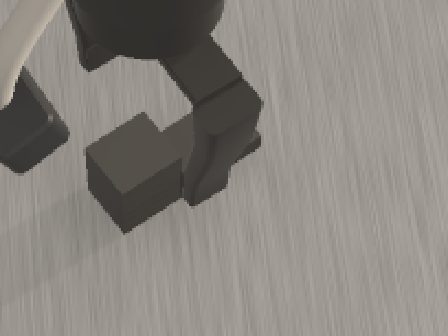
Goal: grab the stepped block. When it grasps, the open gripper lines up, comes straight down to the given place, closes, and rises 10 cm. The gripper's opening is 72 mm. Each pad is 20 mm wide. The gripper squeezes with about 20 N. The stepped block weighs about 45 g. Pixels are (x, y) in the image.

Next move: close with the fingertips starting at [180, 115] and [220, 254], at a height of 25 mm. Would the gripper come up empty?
Yes.
